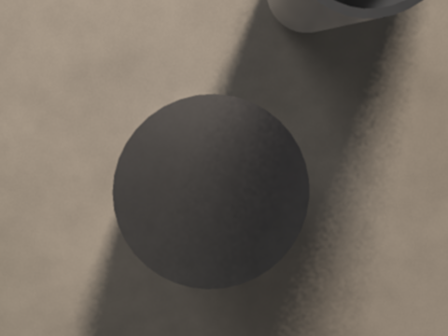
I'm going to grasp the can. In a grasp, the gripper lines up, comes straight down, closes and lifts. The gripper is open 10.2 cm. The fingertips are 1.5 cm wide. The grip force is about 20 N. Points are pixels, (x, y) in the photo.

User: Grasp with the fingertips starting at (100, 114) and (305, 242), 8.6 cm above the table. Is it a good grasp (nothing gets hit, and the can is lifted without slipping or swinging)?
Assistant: Yes
